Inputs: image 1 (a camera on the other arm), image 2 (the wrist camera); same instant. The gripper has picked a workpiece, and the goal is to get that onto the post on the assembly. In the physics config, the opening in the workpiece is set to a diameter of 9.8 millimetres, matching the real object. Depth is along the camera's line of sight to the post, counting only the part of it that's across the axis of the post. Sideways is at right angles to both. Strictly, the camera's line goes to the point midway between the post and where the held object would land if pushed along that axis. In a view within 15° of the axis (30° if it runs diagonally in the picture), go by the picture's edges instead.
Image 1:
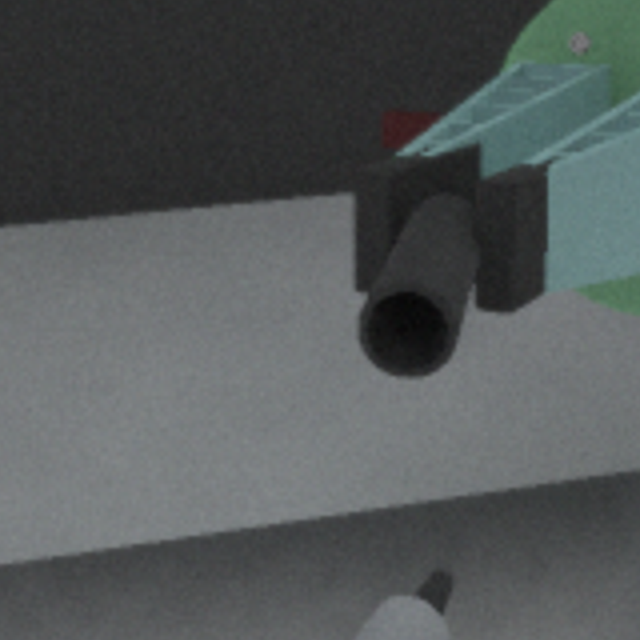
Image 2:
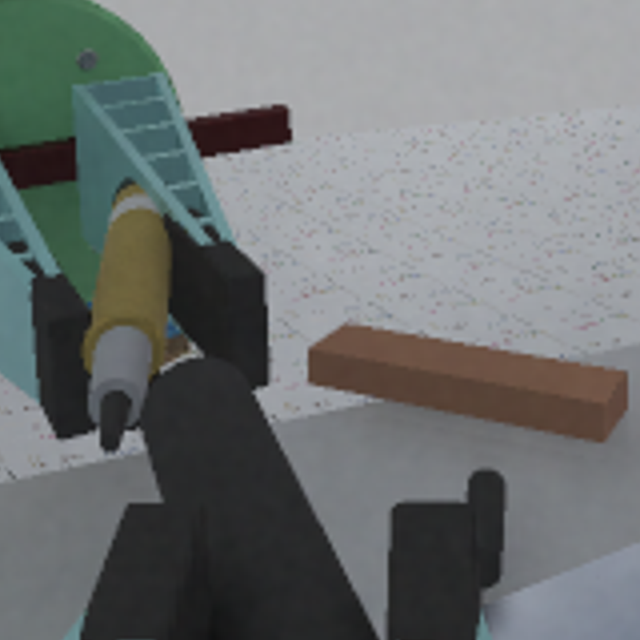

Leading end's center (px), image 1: (407, 331)
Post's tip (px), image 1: (442, 581)
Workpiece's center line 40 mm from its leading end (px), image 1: (440, 247)
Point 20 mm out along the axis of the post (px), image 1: (492, 498)
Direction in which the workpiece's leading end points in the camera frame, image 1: [-0.15, 0.20, -0.97]
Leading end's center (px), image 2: (196, 410)
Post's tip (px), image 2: (110, 444)
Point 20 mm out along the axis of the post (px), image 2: (97, 538)
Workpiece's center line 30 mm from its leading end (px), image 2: (263, 575)
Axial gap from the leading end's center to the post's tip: 25.4 mm
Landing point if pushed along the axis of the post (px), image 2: (198, 309)
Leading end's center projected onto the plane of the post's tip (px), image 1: (327, 404)
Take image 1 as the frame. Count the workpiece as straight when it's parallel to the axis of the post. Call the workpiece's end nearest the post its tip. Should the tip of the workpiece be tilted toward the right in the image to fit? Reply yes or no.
no
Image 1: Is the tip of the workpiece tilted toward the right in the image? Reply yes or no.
yes
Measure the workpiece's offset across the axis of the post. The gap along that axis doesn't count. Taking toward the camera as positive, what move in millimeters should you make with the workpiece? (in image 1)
-6.8 mm
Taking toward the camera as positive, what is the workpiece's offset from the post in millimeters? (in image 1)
6.8 mm
